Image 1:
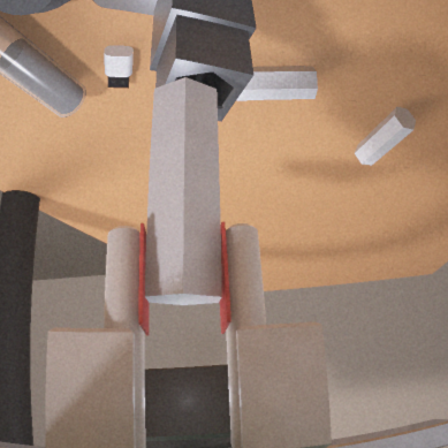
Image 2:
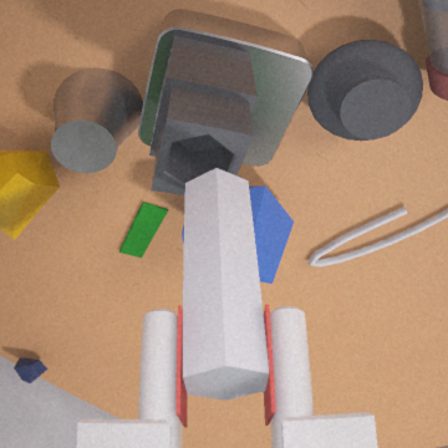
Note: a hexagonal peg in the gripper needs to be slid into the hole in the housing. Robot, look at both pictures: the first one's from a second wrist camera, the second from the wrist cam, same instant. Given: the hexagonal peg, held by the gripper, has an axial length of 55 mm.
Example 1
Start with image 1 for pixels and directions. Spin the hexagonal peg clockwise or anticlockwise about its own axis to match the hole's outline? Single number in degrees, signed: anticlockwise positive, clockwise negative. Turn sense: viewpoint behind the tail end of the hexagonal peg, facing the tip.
-16
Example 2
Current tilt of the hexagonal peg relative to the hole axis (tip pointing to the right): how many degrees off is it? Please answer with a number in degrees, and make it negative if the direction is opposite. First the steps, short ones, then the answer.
Tip at (185, 99)
50 mm back along its center line: (183, 277)
If it were straight, that would be at (186, 277)
The difference has a component of 3.2 px to the left
At about 4.32 px/mm, that's 3.2 / 4.32 = 0.7 mm
Its tail end leans asin(0.7 / 50) = 1° that way, so its tip points to the right
Answer: 1
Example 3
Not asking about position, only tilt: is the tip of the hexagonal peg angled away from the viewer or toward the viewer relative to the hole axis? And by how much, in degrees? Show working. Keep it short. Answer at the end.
Tip at (185, 99)
50 mm back along its center line: (183, 277)
If it were straight, that would be at (186, 277)
The difference has a component of 0.0 px toward the viewer
At about 0.84 px/mm, that's 0.0 / 0.84 = 0.0 mm
Its tail end leans asin(0.0 / 50) = 0° that way
Answer: 0°
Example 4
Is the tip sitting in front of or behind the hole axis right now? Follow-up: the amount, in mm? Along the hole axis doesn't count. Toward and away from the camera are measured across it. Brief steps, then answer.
Image 1: tip at (185, 99), hole at (201, 93)
Image 2: tip at (217, 194), hole at (199, 163)
Let g be the gap along the axis, d the offset away from image 1's camera, and s the offset to the right in image 1
s ≈ -4.6 mm
In image 1 it looks 1.5 mm out along the axis: 0.79 g + 0.61 d + 0.01 s = 1.5
In image 2 it looks 8.6 mm out along the axis: 0.63 g - 0.78 d + 0.08 s = 8.6
Solving: g = 6.7 mm, d = -6.1 mm
Answer: in front, 6.1 mm
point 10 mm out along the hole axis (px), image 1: (202, 120)
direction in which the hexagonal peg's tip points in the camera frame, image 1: [0.00, -0.96, 0.28]
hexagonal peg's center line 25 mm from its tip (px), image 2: (220, 266)
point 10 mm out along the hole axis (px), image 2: (198, 187)
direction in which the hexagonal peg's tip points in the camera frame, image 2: [-0.06, -0.87, 0.49]
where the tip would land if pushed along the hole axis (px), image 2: (216, 179)
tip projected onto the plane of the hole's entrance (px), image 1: (185, 81)
